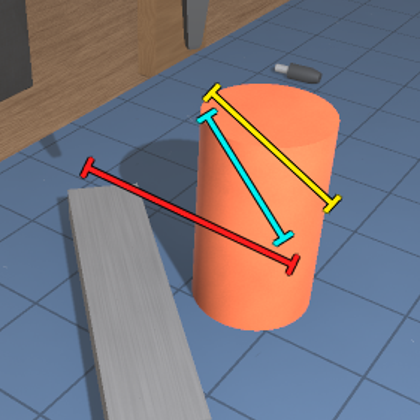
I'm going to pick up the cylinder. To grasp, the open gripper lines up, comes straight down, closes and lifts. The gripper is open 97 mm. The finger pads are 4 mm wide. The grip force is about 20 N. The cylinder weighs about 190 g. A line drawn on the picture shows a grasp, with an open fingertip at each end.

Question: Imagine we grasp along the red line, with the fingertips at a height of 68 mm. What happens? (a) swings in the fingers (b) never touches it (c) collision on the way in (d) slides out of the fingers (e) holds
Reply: b
